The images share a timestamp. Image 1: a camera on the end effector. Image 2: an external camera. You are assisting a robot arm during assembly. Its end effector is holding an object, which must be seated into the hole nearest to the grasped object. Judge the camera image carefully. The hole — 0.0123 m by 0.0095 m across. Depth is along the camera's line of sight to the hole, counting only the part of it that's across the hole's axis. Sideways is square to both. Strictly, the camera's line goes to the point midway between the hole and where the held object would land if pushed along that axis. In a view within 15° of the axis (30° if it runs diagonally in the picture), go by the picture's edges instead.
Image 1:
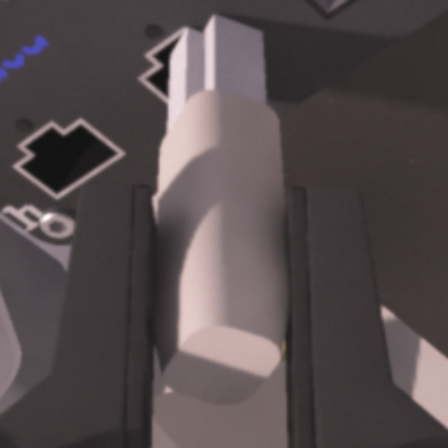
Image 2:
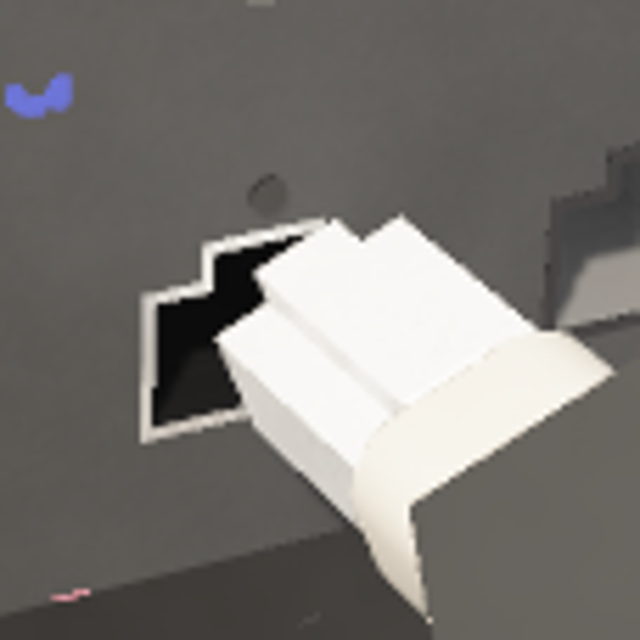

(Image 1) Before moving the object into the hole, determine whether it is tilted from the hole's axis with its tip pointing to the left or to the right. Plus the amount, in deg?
Left, 0.3°

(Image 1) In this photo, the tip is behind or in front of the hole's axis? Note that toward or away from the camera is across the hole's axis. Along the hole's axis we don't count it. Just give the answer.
In front

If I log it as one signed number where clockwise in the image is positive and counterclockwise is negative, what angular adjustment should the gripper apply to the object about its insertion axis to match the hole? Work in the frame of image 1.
23.4°

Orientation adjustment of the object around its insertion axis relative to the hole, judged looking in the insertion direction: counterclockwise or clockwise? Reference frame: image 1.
clockwise
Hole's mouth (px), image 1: (198, 70)
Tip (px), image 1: (218, 54)
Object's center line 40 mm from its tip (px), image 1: (220, 303)
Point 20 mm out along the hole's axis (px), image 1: (196, 181)
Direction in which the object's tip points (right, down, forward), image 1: [0.05, -0.61, 0.79]
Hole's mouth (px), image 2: (259, 342)
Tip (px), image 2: (325, 321)
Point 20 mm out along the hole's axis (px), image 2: (460, 529)
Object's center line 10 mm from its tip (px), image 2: (425, 410)
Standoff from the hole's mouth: 0 mm
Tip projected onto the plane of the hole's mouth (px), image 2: (323, 319)
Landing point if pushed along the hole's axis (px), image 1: (218, 53)
